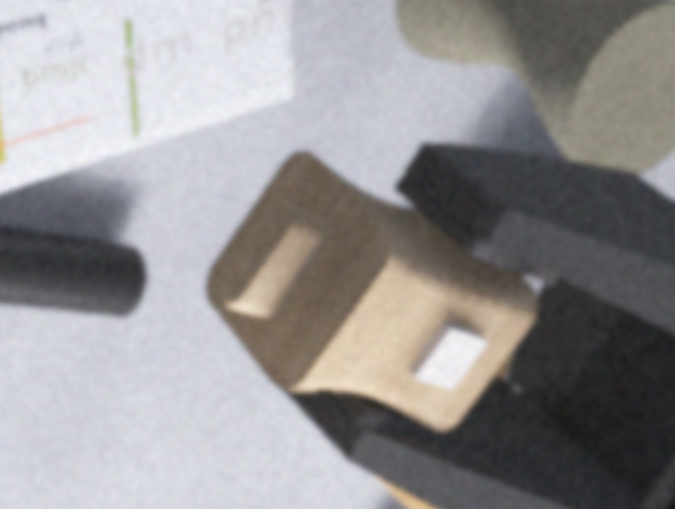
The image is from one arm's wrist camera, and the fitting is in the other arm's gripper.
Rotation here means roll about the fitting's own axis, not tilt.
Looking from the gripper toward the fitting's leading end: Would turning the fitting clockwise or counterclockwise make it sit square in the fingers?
Clockwise
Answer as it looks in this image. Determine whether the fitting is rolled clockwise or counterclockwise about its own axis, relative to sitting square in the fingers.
Clockwise
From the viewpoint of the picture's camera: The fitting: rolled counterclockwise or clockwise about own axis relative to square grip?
Clockwise
